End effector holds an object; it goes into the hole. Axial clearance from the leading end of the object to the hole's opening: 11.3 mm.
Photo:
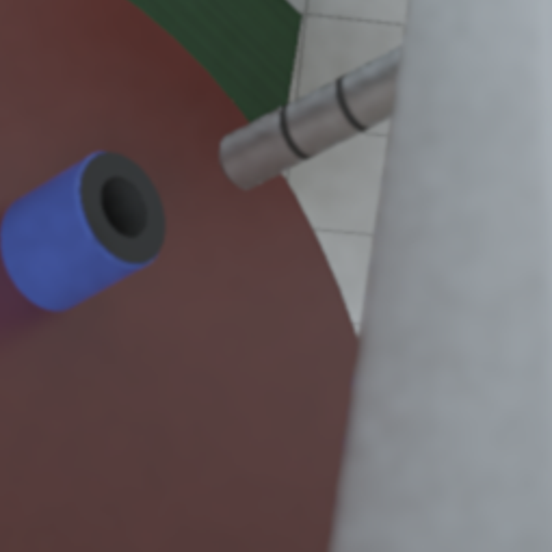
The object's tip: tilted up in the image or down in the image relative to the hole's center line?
up
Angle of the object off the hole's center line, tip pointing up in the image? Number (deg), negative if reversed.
2
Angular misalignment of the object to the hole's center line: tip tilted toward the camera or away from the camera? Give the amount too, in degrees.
0°
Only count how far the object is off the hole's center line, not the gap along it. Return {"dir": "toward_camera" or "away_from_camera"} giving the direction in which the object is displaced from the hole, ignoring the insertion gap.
{"dir": "away_from_camera"}
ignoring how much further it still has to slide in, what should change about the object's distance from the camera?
make it closer
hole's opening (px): [123, 207]
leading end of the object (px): [232, 165]
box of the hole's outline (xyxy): [99, 176, 146, 238]
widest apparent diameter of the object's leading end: 40 px
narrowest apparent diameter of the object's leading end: 22 px
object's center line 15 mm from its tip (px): [341, 109]
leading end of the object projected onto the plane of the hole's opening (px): [156, 208]
